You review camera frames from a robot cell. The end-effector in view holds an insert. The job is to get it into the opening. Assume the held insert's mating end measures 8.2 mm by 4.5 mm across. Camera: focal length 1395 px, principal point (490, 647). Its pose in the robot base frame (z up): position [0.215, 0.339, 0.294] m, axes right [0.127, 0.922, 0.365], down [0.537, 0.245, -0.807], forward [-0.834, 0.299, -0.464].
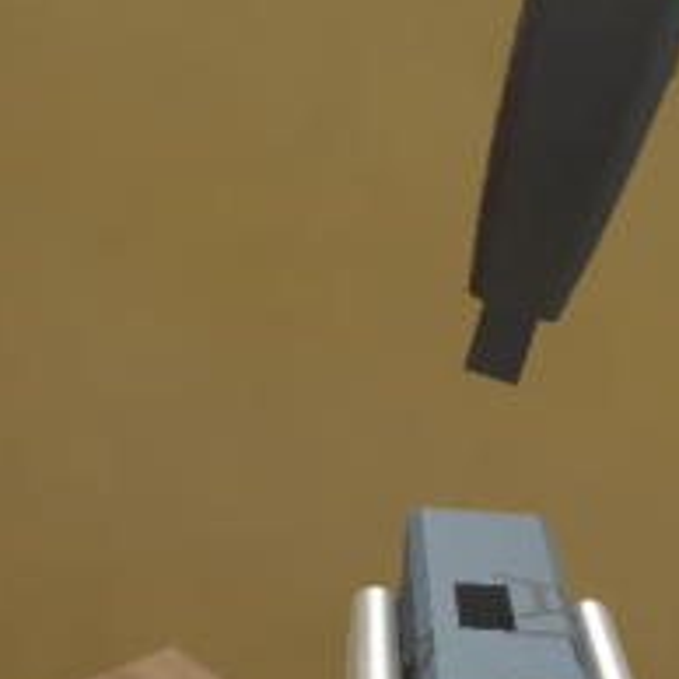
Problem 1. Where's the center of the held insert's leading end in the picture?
(494, 362)

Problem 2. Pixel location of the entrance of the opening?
(484, 606)

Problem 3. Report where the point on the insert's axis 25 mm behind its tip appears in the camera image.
(593, 48)

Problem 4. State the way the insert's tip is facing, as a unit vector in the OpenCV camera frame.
[-0.29, 0.82, 0.49]

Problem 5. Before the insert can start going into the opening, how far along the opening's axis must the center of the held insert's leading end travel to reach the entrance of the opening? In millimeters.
21 mm

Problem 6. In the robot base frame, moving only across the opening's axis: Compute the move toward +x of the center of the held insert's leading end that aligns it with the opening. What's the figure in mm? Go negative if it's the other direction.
3

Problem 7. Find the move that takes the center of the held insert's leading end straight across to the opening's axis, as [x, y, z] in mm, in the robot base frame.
[2.8, 1.1, 0.4]

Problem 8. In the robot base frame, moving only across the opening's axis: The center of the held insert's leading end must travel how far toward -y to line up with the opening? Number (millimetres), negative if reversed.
-1

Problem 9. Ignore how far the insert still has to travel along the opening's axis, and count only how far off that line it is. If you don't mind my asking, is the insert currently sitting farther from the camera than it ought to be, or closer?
farther

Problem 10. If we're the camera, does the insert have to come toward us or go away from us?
toward us

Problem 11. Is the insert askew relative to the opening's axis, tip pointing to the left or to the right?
Left

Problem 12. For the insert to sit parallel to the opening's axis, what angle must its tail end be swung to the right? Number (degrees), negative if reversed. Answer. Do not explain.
-11

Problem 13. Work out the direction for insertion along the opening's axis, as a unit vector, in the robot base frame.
[0.04, 0.25, -0.97]

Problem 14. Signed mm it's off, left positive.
2 mm

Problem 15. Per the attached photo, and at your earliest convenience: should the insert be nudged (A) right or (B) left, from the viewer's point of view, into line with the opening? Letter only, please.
A
